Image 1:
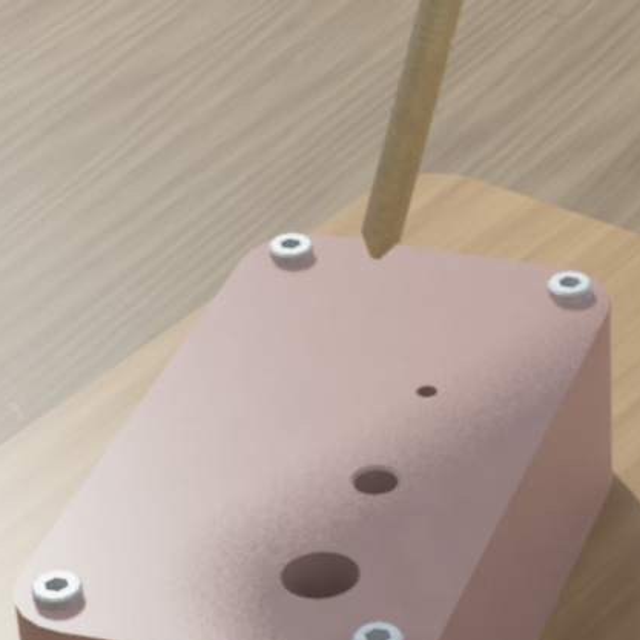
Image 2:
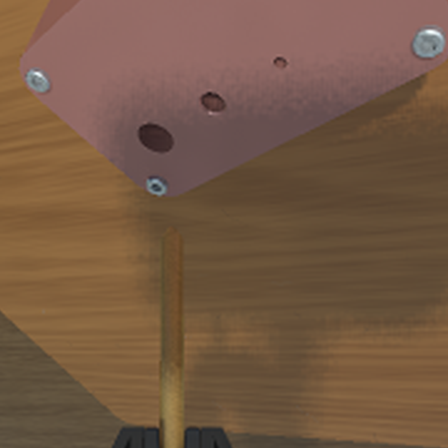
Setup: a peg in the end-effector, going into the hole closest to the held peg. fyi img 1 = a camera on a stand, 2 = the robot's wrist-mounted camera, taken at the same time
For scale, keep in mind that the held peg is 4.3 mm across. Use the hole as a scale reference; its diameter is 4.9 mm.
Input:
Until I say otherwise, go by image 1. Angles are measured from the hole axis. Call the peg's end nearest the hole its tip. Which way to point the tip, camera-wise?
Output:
Away from the camera.
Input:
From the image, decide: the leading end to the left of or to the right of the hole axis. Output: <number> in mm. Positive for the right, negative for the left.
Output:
1
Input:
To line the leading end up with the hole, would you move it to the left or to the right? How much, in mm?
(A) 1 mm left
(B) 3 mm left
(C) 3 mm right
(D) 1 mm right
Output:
A
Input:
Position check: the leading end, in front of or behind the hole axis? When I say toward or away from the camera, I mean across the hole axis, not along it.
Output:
in front
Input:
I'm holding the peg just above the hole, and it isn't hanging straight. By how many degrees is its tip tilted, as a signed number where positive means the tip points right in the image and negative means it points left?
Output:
-16°
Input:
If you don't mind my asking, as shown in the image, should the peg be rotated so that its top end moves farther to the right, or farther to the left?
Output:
Its top end should move 16° farther to the left.
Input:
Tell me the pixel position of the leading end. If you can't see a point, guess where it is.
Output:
(375, 256)
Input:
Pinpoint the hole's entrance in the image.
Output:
(375, 479)
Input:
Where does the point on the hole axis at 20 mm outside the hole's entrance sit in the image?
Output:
(366, 326)
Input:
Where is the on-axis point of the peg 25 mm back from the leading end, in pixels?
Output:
(431, 38)
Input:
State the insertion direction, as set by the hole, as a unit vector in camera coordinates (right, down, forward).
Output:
[-0.01, 0.83, 0.56]
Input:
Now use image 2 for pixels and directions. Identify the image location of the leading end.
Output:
(171, 228)
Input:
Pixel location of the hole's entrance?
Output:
(212, 104)
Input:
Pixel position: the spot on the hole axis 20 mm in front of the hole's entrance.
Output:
(183, 181)
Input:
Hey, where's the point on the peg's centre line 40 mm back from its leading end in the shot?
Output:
(171, 422)
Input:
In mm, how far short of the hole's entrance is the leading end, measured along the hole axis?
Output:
30 mm
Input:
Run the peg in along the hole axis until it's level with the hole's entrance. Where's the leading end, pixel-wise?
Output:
(214, 112)
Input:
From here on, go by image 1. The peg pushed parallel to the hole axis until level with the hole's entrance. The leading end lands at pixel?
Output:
(388, 487)
